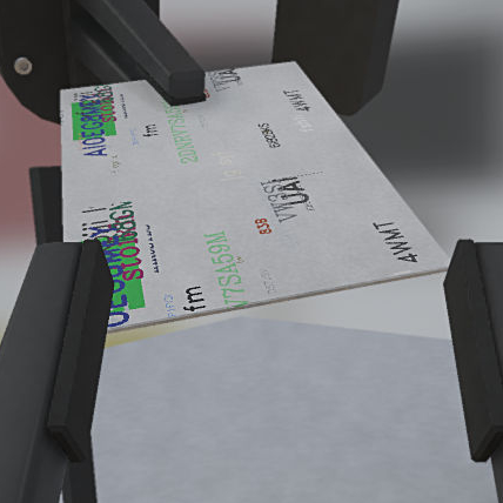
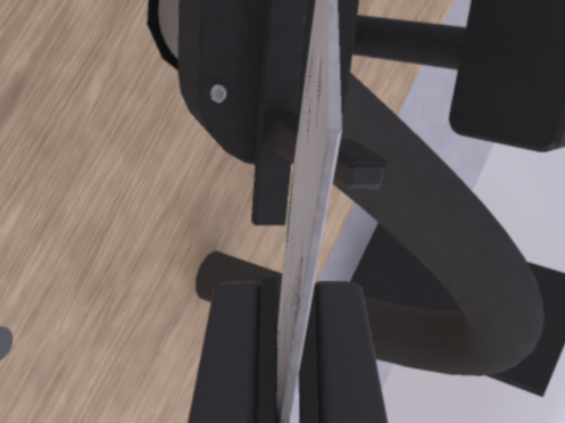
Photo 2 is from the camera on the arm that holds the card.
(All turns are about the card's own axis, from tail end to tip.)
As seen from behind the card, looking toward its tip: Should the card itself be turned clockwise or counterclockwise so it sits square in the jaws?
counterclockwise
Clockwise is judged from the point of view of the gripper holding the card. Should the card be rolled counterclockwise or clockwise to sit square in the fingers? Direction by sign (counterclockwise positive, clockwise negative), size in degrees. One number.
6.7
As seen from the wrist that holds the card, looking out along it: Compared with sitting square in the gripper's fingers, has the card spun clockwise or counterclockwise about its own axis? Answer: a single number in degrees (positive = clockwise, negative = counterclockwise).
6.7
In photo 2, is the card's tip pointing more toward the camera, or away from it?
away
